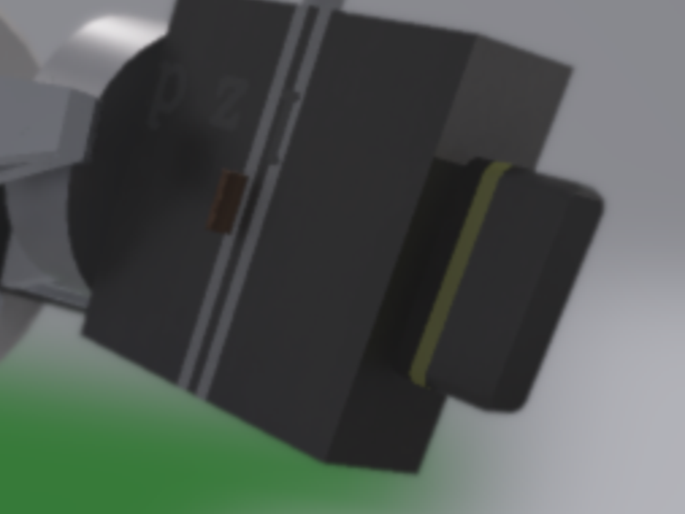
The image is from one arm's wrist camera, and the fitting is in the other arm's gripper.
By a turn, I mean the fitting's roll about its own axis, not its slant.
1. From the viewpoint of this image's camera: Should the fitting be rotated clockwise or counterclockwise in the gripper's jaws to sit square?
clockwise
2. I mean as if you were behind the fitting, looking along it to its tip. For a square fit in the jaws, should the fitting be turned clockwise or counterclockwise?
counterclockwise
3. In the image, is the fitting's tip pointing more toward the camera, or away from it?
toward
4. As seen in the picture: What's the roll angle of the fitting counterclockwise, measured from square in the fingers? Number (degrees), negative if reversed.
5
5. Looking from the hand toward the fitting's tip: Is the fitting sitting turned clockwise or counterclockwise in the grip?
clockwise
